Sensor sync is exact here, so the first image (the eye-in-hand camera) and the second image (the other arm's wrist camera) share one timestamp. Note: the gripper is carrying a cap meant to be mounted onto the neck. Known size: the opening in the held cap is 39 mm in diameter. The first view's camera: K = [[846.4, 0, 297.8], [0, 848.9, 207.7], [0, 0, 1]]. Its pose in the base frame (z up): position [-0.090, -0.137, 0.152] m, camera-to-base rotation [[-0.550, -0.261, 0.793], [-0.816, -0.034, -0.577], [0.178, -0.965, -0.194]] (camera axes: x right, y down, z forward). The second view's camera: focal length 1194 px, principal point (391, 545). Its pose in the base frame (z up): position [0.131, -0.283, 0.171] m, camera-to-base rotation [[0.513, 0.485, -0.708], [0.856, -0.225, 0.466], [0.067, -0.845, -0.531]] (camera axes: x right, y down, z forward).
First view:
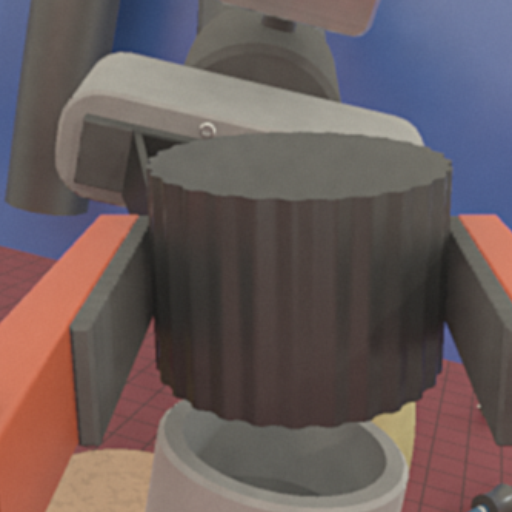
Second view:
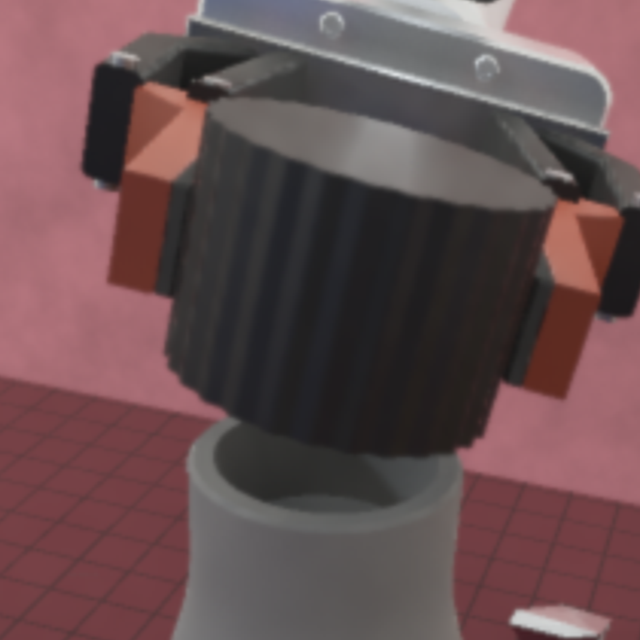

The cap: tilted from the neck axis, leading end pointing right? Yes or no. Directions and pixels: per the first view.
Yes
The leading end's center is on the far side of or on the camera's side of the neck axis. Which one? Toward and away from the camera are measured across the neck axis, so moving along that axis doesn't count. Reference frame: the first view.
Far side
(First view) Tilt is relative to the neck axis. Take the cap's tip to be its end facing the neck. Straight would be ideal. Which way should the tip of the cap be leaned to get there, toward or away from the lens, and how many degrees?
Toward the lens, 5°
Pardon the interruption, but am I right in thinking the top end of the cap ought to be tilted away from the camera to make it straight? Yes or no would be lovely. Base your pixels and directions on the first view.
Yes
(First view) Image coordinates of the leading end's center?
(299, 354)
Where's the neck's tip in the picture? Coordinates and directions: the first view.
(284, 439)
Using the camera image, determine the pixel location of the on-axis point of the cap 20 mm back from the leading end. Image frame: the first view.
(299, 228)
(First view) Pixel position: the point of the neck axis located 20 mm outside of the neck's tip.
(308, 314)
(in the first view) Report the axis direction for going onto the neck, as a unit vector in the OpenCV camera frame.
[-0.18, 0.96, 0.19]
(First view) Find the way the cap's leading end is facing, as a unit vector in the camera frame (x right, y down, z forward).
[0.00, 0.96, 0.27]
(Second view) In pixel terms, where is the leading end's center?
(328, 383)
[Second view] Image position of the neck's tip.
(326, 456)
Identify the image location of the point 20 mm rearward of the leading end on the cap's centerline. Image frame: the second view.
(364, 233)
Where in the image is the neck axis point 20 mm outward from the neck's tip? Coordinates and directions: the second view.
(332, 319)
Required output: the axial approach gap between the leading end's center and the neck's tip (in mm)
12.4
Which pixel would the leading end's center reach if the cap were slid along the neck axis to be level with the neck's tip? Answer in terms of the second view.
(325, 466)
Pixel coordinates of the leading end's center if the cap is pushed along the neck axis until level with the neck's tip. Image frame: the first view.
(284, 430)
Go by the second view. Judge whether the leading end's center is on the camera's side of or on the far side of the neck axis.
Camera's side
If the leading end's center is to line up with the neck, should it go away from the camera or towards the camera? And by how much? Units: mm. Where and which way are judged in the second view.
3.1 mm away
